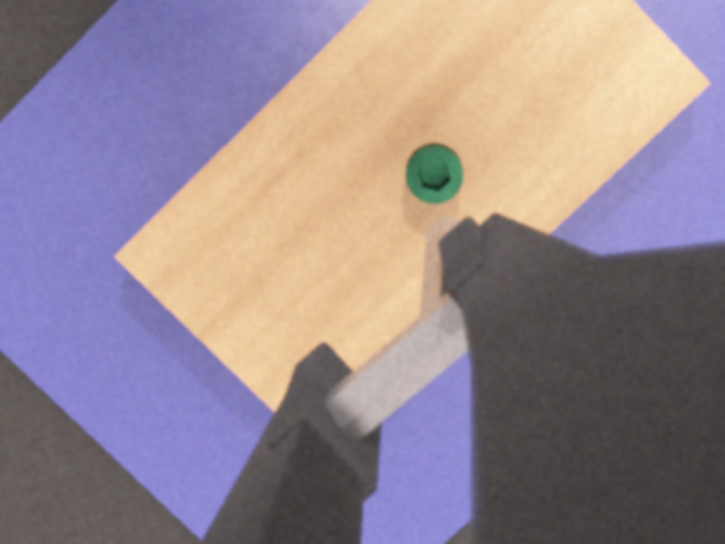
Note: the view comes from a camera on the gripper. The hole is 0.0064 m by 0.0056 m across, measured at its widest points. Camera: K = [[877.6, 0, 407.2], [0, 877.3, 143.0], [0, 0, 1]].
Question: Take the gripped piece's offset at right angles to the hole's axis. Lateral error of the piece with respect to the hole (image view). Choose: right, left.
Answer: Right
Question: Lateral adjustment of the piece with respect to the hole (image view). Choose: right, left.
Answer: Left
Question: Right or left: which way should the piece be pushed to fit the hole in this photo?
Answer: It should be pushed to the left.
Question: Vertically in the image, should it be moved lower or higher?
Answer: Higher
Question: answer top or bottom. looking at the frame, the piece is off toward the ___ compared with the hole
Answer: bottom
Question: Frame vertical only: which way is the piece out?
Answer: Toward the bottom
